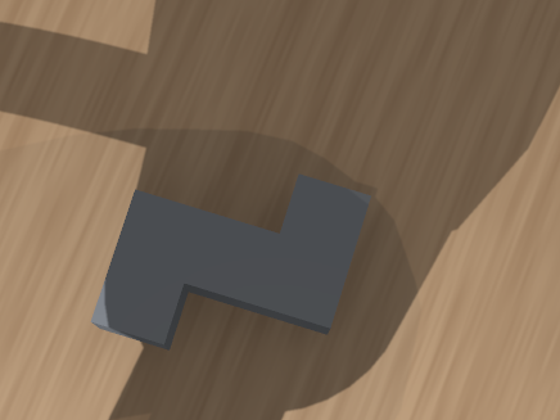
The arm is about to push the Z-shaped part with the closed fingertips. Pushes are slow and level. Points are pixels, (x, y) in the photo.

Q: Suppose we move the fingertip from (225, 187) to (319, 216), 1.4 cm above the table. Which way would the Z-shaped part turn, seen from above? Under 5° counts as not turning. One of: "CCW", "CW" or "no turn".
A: CW
